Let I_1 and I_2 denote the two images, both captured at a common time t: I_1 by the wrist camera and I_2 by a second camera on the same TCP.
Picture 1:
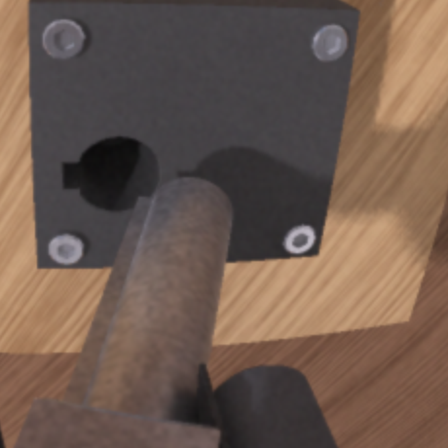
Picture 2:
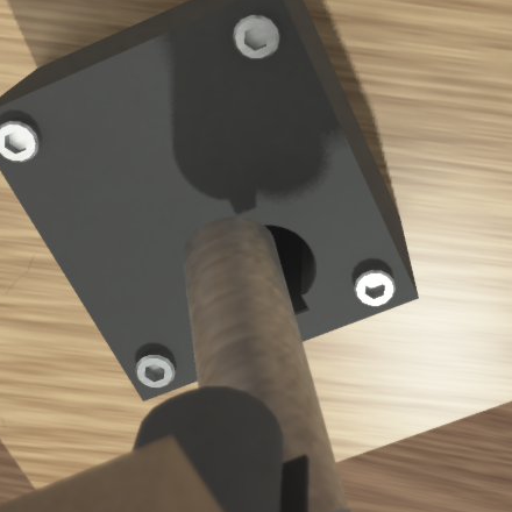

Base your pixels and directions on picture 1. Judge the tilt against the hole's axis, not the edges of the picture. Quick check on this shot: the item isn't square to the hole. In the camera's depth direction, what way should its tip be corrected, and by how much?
Away from the camera, 2°
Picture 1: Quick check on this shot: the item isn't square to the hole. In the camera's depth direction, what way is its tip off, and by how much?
Toward the camera, 2°
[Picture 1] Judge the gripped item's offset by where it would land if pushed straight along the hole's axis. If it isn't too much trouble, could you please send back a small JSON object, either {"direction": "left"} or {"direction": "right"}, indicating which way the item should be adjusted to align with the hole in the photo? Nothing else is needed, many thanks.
{"direction": "left"}
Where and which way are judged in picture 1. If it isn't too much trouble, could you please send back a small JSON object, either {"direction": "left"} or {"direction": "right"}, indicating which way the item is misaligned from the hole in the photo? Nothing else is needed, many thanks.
{"direction": "right"}
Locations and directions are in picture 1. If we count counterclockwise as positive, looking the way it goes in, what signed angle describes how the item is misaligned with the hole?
2°
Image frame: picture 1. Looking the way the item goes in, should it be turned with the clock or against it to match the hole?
With it
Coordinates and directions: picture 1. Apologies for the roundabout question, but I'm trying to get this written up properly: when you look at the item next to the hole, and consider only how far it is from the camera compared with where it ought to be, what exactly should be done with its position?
Move it closer to the camera
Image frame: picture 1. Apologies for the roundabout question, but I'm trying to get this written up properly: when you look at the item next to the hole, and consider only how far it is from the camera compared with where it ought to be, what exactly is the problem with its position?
It's too far from the camera
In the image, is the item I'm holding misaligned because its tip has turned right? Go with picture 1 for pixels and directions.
Yes
